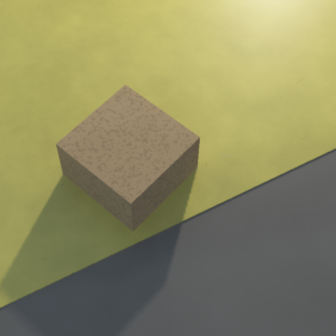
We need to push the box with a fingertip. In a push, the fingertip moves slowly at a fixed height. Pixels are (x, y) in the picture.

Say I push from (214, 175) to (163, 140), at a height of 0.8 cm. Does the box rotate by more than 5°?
Yes
